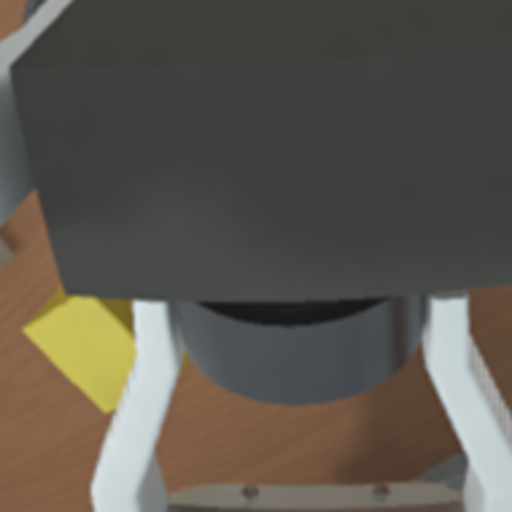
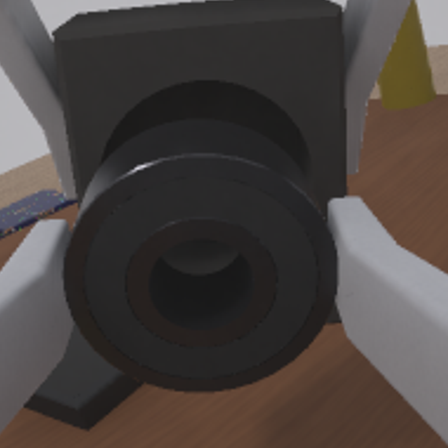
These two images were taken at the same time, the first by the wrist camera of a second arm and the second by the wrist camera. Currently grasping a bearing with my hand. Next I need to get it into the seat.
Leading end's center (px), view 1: [295, 239]
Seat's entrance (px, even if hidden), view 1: [300, 162]
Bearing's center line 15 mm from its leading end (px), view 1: [301, 303]
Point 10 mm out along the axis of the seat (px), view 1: [304, 214]
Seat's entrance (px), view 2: [206, 186]
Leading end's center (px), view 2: [199, 235]
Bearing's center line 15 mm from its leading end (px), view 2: [201, 275]
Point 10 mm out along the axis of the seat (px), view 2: [208, 205]
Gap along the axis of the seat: 17.0 mm
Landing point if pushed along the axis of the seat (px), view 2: [197, 198]
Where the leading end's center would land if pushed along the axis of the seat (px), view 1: [288, 154]
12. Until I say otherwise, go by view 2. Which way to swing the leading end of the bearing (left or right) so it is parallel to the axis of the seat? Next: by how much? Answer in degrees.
0 degrees
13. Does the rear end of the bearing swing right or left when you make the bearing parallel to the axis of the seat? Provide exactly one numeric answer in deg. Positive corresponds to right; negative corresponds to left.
0
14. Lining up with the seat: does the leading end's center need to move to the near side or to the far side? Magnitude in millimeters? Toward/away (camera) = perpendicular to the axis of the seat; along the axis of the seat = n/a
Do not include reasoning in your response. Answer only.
Near side, 2.7 mm
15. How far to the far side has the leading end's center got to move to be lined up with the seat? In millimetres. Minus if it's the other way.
-2.7
